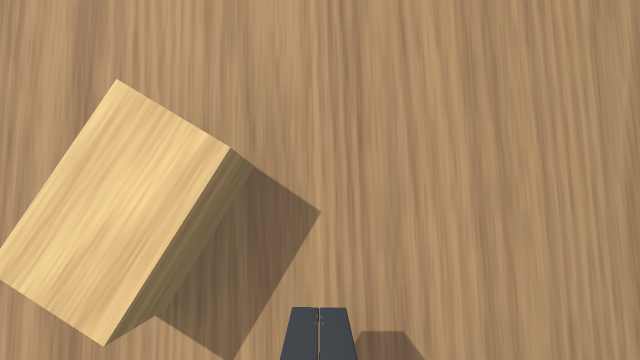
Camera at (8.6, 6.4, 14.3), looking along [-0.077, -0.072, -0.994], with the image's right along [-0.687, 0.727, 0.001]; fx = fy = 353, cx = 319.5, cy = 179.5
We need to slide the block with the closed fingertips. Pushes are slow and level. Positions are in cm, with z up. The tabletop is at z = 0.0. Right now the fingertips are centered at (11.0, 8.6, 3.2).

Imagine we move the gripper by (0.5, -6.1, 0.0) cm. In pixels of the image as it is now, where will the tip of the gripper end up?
(167, 198)

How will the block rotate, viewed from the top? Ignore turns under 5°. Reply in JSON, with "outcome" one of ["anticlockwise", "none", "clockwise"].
{"outcome": "anticlockwise"}
